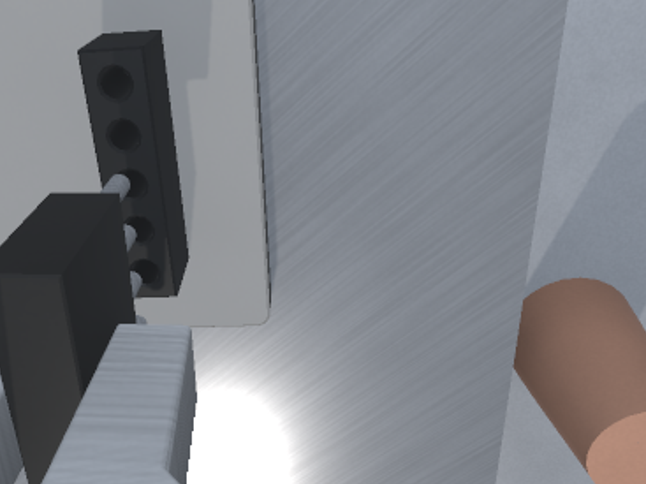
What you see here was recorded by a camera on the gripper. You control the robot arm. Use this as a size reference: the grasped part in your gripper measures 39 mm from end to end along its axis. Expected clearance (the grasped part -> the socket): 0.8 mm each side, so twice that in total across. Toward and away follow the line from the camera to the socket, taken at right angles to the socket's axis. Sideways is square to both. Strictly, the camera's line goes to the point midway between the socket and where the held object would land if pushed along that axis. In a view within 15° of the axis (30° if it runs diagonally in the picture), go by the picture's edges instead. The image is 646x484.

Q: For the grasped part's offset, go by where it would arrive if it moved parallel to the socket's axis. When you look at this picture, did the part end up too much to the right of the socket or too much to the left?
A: right
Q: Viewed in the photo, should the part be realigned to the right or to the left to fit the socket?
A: Left
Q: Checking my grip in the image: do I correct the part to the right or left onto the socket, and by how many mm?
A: Left, 6.9 mm
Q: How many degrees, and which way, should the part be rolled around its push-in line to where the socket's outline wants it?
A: 2° counterclockwise.
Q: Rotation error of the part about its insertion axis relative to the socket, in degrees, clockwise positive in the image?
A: +2
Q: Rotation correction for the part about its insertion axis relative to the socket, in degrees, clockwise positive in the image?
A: -2
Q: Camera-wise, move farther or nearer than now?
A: Nearer
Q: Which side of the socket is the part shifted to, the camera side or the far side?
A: The far side, 10.3 mm.
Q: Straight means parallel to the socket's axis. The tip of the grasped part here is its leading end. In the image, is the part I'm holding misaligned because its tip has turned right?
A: Yes
